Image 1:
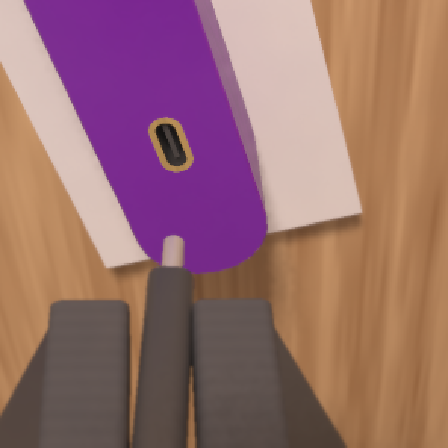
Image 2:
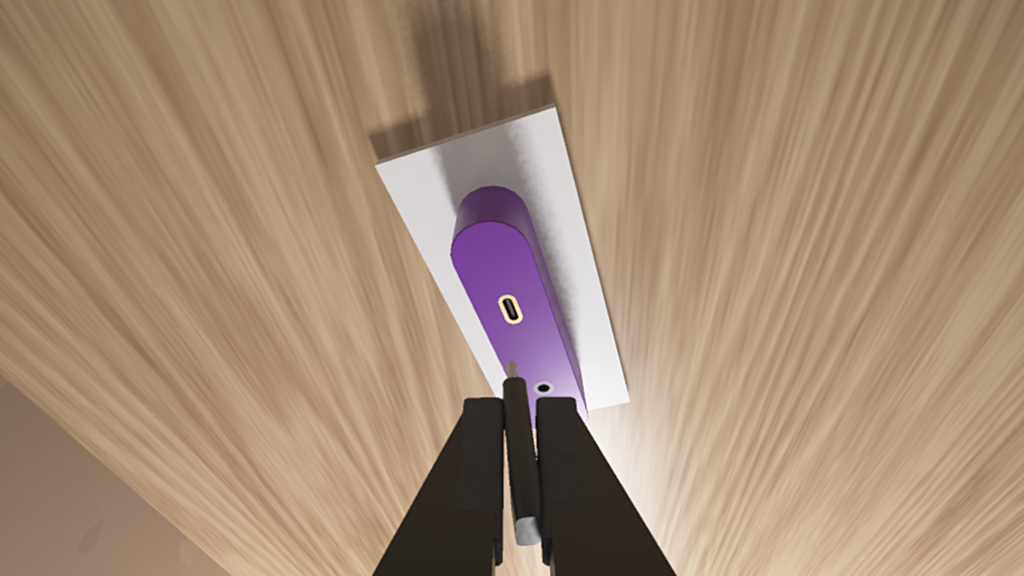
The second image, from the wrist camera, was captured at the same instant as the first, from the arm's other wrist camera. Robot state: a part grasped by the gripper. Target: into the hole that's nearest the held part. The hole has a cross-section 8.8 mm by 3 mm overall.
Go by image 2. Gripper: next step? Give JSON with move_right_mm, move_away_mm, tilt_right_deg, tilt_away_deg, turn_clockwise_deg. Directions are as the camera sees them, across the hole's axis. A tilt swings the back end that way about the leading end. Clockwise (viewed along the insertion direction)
{"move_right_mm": -0.2, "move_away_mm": -1.0, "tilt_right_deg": -5, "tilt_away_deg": -1, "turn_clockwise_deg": -17}
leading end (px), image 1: [173, 256]
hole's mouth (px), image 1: [171, 145]
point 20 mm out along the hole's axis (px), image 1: [175, 247]
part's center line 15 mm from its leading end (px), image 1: [166, 356]
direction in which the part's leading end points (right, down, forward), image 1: [0.08, -0.60, 0.80]
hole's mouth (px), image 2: [510, 309]
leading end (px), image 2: [511, 371]
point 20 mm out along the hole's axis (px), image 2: [510, 361]
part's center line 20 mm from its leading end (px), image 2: [519, 442]
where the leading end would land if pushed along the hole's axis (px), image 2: [511, 312]
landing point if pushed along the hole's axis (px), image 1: [169, 140]
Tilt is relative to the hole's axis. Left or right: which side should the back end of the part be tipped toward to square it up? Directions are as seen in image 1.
Right
